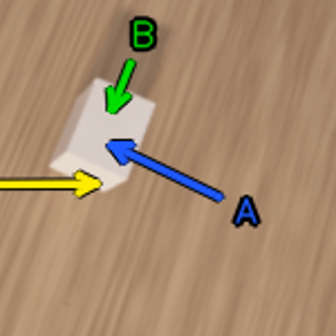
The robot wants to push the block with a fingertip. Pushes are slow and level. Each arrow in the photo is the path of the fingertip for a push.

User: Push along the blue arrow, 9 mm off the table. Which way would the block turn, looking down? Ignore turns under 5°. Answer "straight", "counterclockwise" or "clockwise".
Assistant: straight
